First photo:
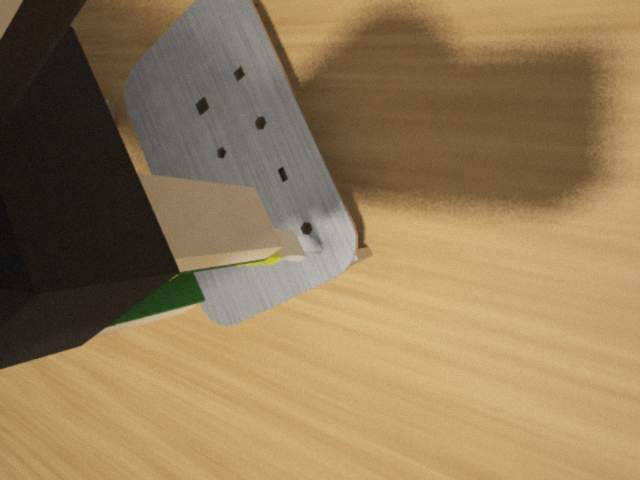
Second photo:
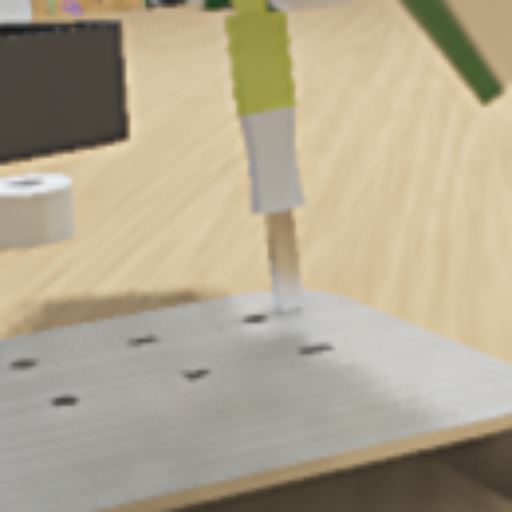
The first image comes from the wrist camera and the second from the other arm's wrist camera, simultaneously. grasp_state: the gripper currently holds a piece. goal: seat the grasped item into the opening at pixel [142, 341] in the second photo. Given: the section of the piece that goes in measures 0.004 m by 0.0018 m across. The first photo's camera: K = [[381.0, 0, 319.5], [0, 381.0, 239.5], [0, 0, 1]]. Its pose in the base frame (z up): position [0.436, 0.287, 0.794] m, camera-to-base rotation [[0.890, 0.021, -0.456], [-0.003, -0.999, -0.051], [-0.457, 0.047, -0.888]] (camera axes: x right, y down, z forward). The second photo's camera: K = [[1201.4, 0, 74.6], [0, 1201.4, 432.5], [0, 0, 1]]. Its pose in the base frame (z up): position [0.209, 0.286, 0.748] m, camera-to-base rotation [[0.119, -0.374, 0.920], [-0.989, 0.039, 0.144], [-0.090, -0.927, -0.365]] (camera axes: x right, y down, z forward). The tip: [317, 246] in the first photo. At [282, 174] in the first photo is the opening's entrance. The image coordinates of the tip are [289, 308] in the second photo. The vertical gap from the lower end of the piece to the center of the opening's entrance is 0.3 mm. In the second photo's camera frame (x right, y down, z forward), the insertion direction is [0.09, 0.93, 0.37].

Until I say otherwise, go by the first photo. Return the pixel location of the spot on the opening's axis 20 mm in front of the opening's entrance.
[240, 166]

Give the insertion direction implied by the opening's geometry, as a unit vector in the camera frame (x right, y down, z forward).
[0.46, -0.05, 0.89]

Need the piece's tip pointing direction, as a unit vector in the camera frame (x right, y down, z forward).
[0.37, 0.04, 0.93]

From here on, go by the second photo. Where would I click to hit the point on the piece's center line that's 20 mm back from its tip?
[273, 173]

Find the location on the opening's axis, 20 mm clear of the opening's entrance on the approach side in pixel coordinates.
[132, 202]

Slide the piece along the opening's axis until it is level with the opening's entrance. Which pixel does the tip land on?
[289, 310]

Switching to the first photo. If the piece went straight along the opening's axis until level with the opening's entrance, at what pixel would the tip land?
[317, 246]

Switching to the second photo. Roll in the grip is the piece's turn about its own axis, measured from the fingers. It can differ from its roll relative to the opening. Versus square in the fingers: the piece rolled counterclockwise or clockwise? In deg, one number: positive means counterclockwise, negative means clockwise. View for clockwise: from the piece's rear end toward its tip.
0

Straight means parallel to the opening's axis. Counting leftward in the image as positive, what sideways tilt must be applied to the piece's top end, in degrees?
-5°

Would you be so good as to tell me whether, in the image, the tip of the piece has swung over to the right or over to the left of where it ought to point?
It has swung 5° over to the right.

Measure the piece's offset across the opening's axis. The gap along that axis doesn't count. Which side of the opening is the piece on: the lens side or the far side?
the far side

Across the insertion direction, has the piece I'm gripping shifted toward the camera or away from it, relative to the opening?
It has shifted away from the camera.

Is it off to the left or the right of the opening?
right

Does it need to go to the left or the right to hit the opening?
left

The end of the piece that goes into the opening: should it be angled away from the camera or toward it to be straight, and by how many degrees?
Away from the camera, 6°

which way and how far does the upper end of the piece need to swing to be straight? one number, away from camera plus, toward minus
-6°
